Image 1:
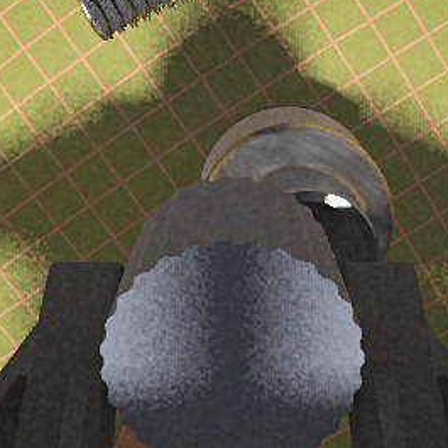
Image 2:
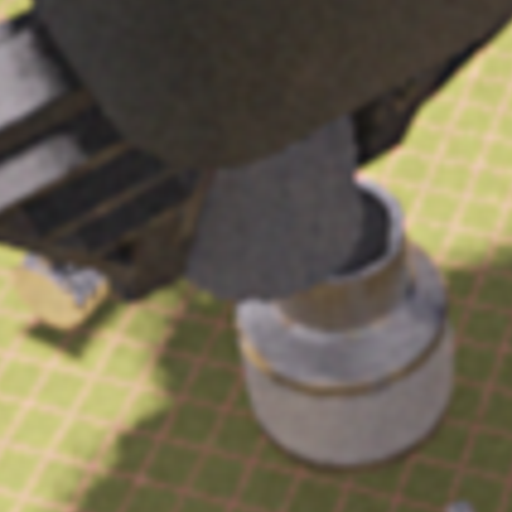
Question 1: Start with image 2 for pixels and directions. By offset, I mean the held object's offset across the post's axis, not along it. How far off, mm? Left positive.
11 mm
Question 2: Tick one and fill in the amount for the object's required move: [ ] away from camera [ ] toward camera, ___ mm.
Away from camera, 6 mm
